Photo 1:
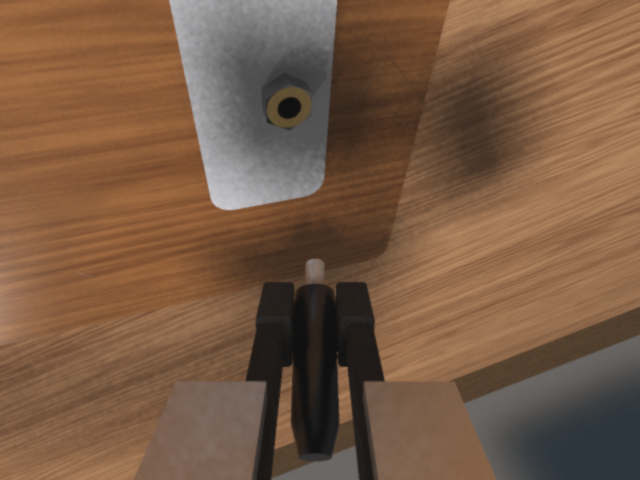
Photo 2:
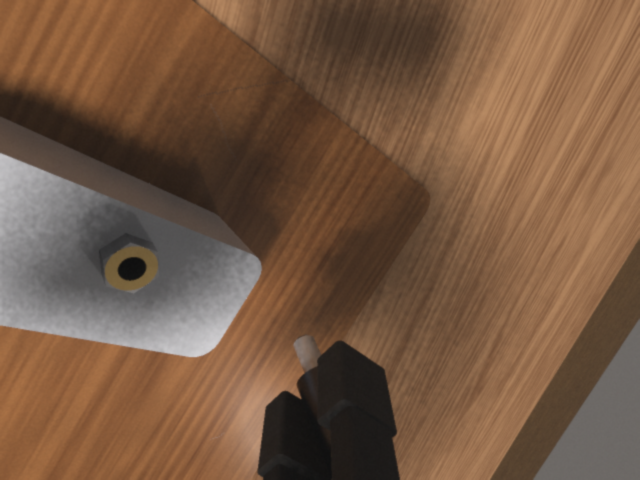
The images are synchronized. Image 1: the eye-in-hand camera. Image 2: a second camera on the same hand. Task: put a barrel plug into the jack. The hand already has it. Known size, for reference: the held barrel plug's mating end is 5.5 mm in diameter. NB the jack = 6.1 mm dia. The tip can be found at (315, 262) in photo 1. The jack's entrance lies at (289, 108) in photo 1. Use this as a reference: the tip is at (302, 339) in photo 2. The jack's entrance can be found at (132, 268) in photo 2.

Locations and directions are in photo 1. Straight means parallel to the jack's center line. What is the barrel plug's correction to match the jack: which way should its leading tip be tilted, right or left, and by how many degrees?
Left, 16 degrees
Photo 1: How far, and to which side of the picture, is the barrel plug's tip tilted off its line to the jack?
16° to the right
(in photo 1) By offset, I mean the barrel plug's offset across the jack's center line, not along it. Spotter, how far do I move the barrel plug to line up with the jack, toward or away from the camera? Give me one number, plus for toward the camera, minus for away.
+39 mm
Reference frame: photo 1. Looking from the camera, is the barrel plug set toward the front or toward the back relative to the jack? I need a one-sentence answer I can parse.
It is set toward the back.
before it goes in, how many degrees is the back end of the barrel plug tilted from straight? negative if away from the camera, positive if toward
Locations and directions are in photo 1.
+4°
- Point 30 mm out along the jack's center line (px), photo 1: (327, 192)
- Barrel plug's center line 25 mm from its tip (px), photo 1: (315, 341)
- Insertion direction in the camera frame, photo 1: [-0.29, -0.75, 0.60]
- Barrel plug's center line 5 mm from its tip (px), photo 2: (309, 355)
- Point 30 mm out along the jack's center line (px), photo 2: (171, 353)
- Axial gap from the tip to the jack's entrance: 18 mm
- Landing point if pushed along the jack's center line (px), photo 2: (269, 300)
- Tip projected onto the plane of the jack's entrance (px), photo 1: (298, 217)
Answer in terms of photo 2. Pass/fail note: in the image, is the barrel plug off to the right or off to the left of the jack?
Off to the right
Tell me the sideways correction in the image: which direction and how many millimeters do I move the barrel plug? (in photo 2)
Left, 23 mm
